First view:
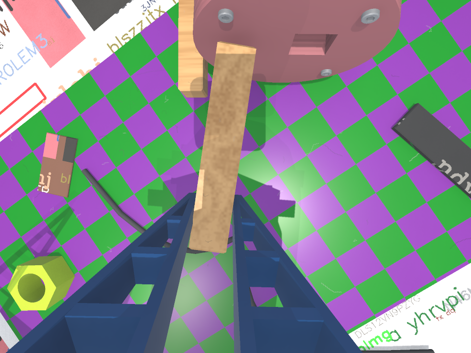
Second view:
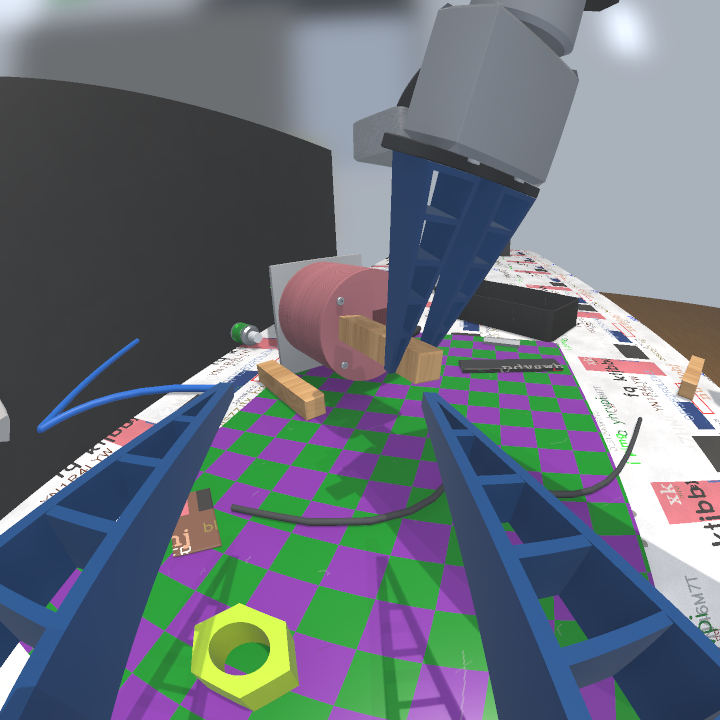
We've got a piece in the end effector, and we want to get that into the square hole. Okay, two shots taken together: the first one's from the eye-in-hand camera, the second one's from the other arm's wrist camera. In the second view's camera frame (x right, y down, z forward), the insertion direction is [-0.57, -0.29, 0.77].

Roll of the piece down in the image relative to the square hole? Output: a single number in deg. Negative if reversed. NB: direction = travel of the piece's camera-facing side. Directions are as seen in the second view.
-7
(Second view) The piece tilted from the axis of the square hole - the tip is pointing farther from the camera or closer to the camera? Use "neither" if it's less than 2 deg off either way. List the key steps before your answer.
Tip at [348, 326]
50 mm back along its center line: [389, 346]
If it were straight, that would be at [395, 345]
The difference has a component of 5.5 px closer to the camera
At about 1.25 px/mm, that's 5.5 / 1.25 = 4.4 mm
Its rear end leans asin(4.4 / 50) = 5° that way, so its tip points farther from the camera
So: farther
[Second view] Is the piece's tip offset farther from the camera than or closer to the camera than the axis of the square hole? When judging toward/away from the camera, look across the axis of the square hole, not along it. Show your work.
The second view: tip at [348, 326], square hole at [381, 319]
The first view: tip at [236, 52], square hole at [311, 45]
Let g be the gap along the axis, d the offset away from the second view's camera, and s the offset downward in the second view
s ≈ 12.5 mm
In the second view it looks -20.2 mm out along the axis: 0.65 g + 0.76 d - 0.03 s = -20.2
In the first view it looks -31.3 mm across the axis (right is positive): 0.77 d - 0.64 s = -31.3
Solving: g = 4.9 mm, d = -30.3 mm
So: closer
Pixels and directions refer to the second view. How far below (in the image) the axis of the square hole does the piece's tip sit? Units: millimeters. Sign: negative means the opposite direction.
+12.5
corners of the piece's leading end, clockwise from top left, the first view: [220, 41], [253, 47], [250, 62], [221, 57]
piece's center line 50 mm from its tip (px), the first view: [220, 164]
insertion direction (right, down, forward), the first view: [0.05, -1.00, -0.05]
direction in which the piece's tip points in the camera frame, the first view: [0.15, -0.99, -0.05]
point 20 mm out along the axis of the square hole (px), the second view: [399, 325]
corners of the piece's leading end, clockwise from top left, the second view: [340, 317], [358, 316], [356, 335], [339, 337]
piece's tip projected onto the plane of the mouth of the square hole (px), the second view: [344, 325]
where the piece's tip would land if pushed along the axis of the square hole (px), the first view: [236, 41]
